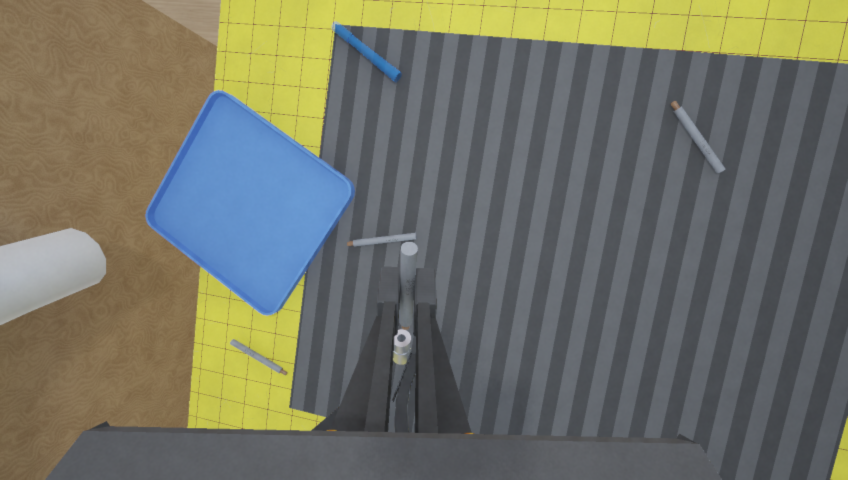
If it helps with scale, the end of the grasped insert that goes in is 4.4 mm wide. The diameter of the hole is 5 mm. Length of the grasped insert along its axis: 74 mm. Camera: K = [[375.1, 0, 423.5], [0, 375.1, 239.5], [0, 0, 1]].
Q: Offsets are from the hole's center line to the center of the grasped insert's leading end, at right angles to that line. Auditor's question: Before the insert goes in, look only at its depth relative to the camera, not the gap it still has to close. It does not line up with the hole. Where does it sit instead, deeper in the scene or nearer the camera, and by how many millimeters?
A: Deeper in the scene, 1.6 mm

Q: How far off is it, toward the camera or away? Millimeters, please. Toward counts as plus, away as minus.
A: -1.6 mm

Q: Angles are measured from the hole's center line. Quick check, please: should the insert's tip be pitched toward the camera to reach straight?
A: Yes

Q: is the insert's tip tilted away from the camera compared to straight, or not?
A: yes

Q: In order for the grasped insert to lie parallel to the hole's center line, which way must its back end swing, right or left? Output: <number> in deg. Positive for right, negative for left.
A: -1

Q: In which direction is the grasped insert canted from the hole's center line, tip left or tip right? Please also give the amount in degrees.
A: left, 1°
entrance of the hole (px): (401, 338)
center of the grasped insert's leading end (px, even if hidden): (405, 327)
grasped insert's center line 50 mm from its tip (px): (407, 279)
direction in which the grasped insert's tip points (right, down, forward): [-0.06, 0.61, 0.79]
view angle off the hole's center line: 29°
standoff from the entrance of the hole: 9.2 mm
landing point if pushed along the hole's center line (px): (405, 335)
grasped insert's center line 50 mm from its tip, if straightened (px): (406, 270)
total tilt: 6°
